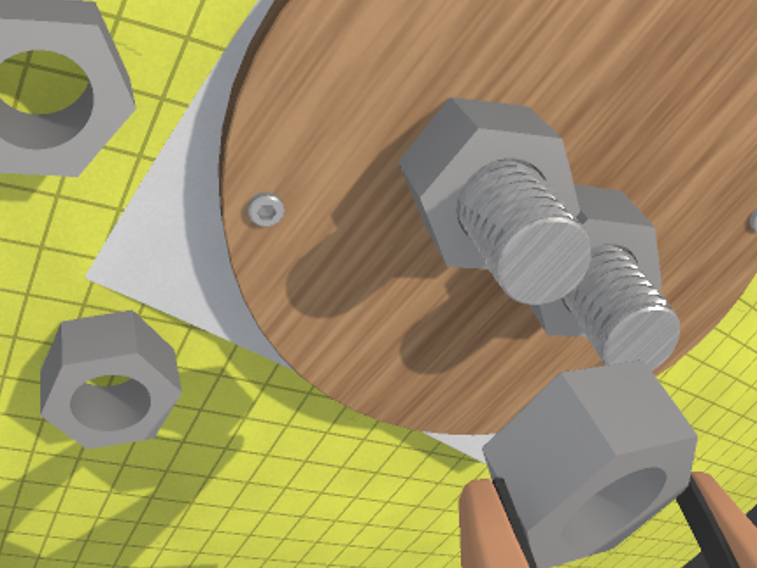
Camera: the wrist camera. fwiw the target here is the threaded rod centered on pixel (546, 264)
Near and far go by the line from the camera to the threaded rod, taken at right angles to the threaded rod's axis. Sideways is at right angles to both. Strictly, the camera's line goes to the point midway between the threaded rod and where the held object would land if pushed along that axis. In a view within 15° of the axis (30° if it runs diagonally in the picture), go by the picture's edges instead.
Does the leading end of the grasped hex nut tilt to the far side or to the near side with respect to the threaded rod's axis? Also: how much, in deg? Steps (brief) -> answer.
Leading end at x=567, y=430
10 mm back along its center line: x=602, y=486
If it were straight, that would be at x=593, y=484
The difference has a component of 7.2 px to the far side
At about 4.03 px/mm, that's 7.2 / 4.03 = 1.8 mm
Its rear end leans asin(1.8 / 10) = 10° that way, so its leading end points to the near side
So: near side, 10°
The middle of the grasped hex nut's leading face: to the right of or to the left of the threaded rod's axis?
left
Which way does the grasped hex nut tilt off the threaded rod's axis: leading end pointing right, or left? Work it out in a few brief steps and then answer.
Leading end at x=567, y=430
10 mm back along its center line: x=602, y=486
If it were straight, that would be at x=593, y=484
The difference has a component of 7.0 px right
At about 7.33 px/mm, that's 7.0 / 7.33 = 1.0 mm
Its rear end leans asin(1.0 / 10) = 6° that way, so its leading end points left
So: left
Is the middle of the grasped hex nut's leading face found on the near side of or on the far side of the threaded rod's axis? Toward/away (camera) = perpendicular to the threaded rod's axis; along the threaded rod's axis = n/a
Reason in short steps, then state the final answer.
Leading end at x=567, y=430, threaded rod at x=546, y=264
Gap along the axis ≈ 19.2 mm
Pushed straight on, it lands at x=521, y=341
Its miss has a component of 52.5 px to the far side
Scale that way ≈ 4.83 px/mm
Offset = 52.5 / 4.83 = 10.9 mm
So: far side
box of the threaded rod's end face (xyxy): [502, 221, 590, 304]
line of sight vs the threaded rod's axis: 42°
